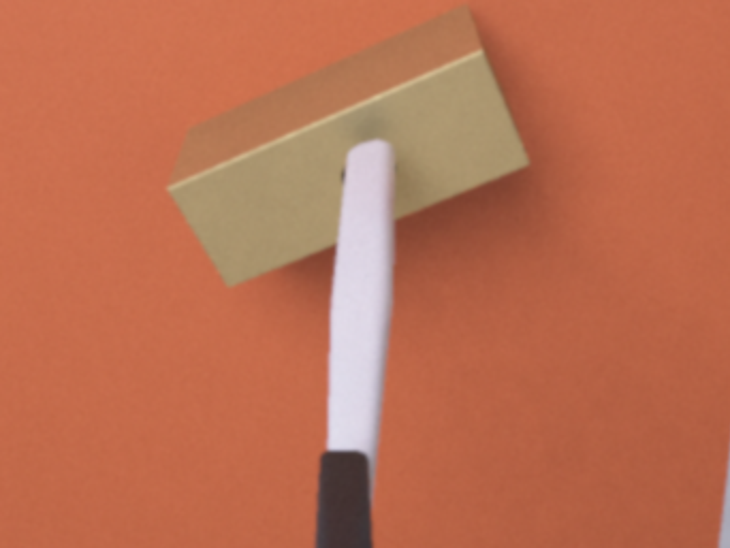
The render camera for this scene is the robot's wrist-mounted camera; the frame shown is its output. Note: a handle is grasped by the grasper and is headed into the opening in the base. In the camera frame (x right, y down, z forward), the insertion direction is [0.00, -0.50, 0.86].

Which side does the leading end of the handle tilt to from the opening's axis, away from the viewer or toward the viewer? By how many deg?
1° toward
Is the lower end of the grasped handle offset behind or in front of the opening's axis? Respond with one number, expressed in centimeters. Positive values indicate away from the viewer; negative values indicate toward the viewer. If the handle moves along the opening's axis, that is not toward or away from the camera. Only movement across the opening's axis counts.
-0.79
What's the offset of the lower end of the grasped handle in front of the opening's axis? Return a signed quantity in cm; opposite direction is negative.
+0.79
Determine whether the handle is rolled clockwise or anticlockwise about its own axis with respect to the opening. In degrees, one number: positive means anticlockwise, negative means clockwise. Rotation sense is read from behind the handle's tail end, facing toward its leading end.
-10
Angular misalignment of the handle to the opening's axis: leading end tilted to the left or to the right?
Right
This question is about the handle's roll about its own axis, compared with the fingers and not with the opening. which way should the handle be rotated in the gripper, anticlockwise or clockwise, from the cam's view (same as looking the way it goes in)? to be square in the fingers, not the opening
clockwise
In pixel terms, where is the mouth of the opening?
(368, 173)
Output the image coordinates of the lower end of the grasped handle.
(371, 148)
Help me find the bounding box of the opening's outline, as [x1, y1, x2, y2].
[341, 152, 396, 193]
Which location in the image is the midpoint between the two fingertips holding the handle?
(342, 497)
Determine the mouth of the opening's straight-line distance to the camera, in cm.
23.7 cm
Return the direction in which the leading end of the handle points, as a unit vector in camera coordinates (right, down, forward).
[0.03, -0.52, 0.85]
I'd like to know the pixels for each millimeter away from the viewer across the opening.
4.0
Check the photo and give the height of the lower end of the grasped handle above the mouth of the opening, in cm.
0.44
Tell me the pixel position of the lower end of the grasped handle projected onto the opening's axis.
(369, 181)
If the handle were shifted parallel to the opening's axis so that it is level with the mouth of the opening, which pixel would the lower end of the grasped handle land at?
(371, 140)
